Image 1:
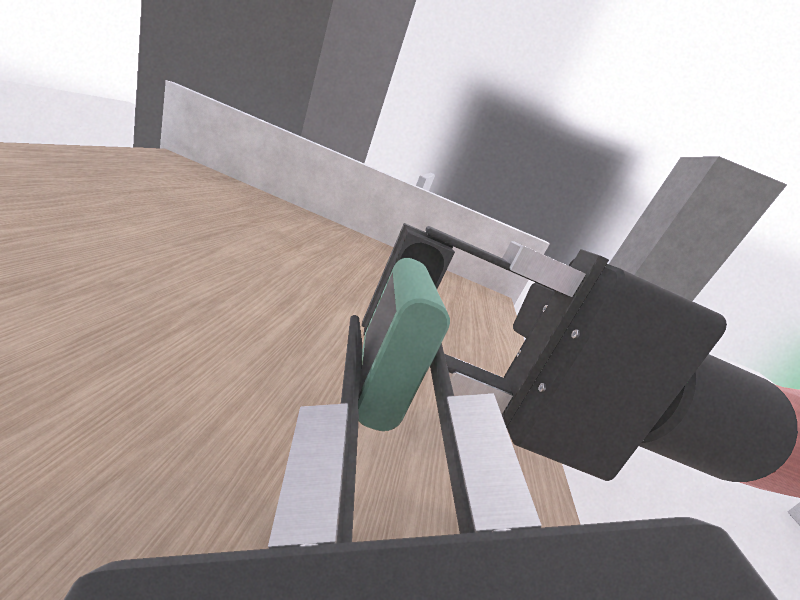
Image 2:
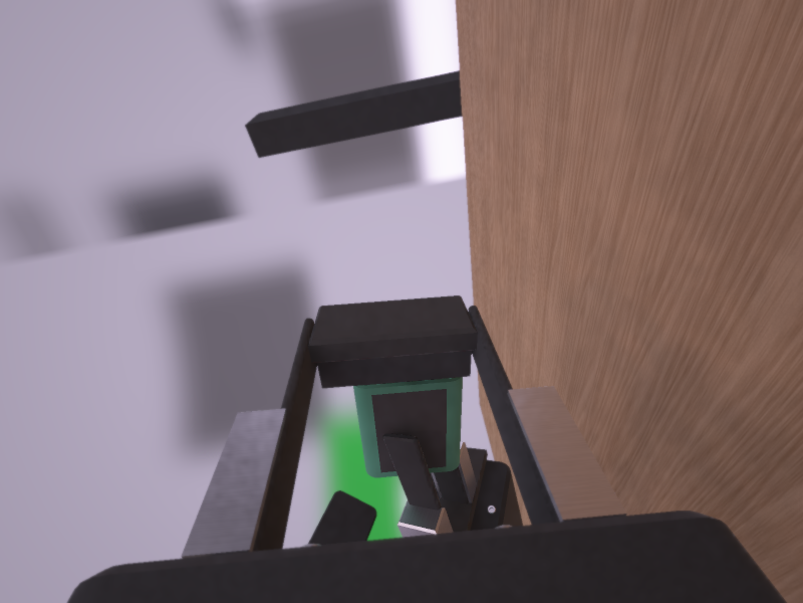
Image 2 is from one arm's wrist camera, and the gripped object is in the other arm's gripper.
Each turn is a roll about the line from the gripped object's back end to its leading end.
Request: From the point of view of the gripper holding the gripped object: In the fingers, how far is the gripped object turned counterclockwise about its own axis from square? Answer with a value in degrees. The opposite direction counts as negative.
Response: -26
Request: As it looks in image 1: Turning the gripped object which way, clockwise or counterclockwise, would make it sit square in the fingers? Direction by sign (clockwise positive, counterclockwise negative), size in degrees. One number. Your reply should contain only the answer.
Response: -26
